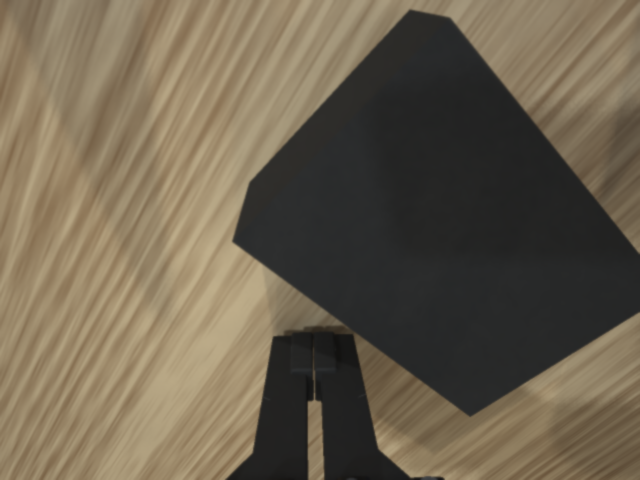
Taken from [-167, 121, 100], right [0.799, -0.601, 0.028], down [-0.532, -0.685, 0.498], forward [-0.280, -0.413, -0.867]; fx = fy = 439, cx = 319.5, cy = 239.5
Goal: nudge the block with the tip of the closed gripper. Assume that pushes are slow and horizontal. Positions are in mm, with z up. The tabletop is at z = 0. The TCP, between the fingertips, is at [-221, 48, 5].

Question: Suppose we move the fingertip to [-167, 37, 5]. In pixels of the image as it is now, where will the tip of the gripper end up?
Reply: [498, 280]

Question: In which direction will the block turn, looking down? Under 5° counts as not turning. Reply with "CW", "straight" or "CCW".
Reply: CCW
